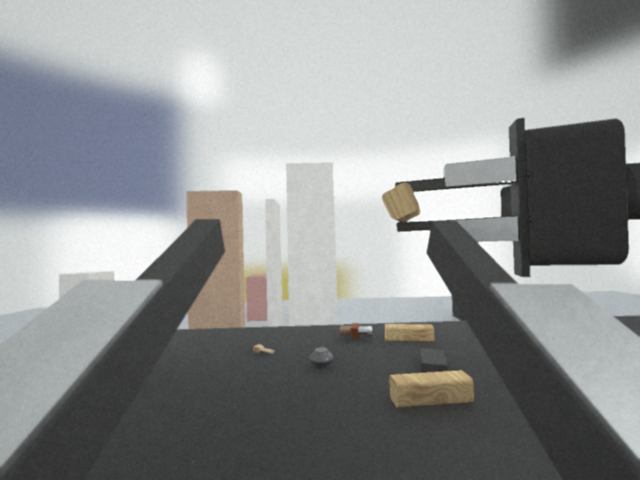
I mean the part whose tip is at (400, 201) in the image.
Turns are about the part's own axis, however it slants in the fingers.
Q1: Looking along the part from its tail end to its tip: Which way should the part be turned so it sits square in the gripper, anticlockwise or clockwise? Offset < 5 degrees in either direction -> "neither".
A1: anticlockwise

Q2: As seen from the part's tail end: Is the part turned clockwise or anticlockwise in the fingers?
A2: clockwise

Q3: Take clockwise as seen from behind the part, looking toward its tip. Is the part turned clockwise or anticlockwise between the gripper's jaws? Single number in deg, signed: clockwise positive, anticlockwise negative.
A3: 23

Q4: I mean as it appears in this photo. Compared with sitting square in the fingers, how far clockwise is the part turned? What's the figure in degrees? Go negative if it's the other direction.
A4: -23
